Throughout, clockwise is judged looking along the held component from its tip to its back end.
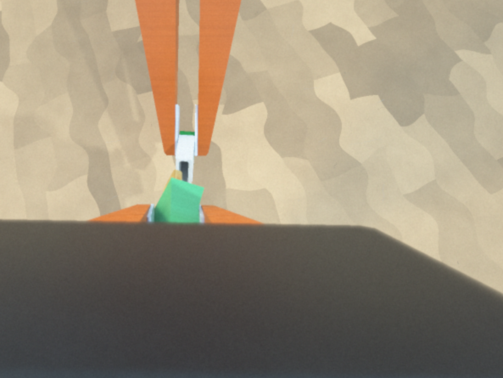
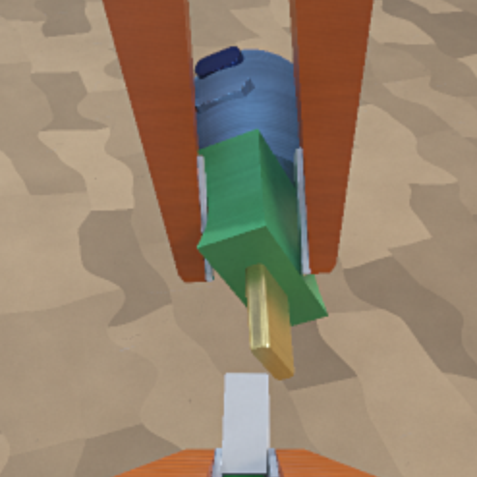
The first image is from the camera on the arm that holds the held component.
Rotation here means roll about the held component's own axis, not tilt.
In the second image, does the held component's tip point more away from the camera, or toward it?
Toward

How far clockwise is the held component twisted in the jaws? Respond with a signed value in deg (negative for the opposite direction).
-22
